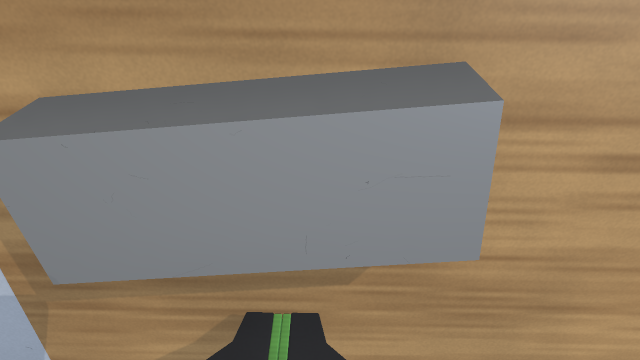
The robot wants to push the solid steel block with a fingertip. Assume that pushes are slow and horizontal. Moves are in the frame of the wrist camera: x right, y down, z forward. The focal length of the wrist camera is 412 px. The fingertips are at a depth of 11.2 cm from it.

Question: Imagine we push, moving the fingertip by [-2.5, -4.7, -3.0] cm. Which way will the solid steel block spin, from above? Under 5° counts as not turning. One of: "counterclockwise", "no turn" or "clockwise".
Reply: clockwise
